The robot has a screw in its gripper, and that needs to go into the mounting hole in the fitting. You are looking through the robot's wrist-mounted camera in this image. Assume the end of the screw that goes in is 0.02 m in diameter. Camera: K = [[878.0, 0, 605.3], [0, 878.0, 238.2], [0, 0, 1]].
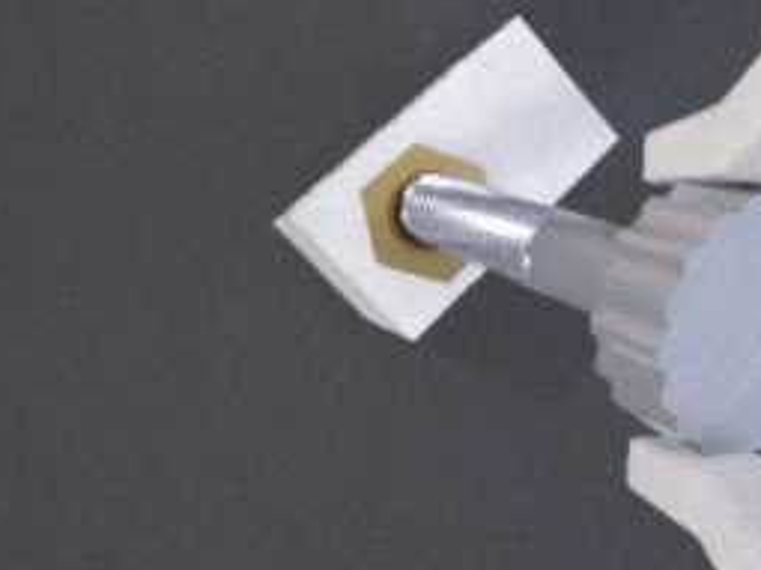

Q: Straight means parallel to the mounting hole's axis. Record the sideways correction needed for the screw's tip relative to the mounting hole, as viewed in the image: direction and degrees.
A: Right, 13.9°
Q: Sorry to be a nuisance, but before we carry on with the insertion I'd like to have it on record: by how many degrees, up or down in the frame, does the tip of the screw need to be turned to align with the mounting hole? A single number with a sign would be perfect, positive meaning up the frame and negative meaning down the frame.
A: -11.6°
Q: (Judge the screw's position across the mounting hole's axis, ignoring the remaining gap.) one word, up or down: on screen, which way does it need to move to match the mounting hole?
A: down
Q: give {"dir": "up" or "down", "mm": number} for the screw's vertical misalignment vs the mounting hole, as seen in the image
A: {"dir": "up", "mm": 1.8}
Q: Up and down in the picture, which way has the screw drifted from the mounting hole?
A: Up
